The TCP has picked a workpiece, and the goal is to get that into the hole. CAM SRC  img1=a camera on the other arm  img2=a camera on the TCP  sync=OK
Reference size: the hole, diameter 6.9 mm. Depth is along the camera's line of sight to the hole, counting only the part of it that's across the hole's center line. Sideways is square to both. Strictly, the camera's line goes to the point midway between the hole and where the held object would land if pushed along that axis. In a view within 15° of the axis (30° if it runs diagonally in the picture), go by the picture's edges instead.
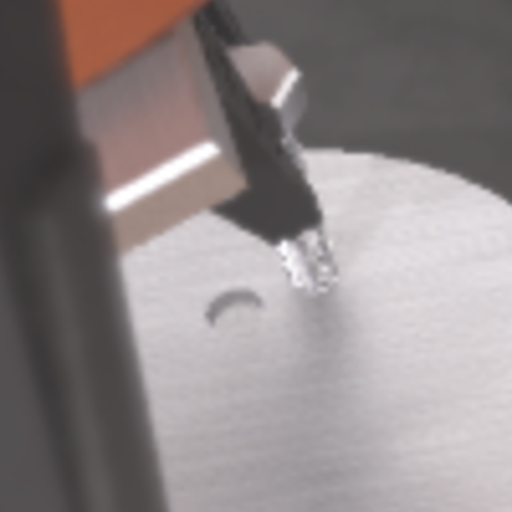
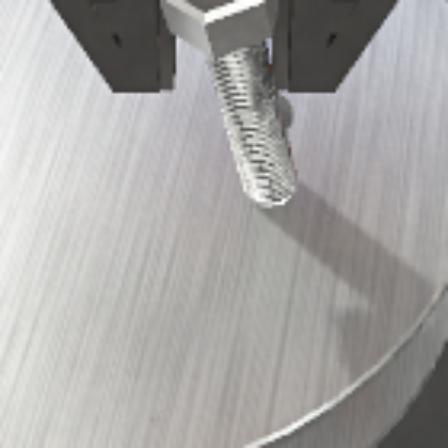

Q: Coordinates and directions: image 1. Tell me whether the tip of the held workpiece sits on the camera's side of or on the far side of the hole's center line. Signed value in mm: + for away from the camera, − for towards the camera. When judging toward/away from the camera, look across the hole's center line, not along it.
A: 0.4
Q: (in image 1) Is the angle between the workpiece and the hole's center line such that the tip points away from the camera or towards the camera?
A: away
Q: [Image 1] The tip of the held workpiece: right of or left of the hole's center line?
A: right
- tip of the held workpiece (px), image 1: [313, 275]
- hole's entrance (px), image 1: [235, 311]
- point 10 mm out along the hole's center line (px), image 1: [213, 255]
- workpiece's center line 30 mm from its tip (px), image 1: [260, 114]
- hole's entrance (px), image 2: [264, 114]
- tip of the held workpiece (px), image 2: [270, 184]
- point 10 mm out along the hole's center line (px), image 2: [260, 63]
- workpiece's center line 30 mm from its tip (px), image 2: [227, 16]
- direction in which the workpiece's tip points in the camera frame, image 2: [0.16, 0.63, 0.76]
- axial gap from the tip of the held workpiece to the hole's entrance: 1.3 mm
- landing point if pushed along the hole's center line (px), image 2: [271, 190]
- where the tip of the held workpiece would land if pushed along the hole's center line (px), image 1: [315, 282]
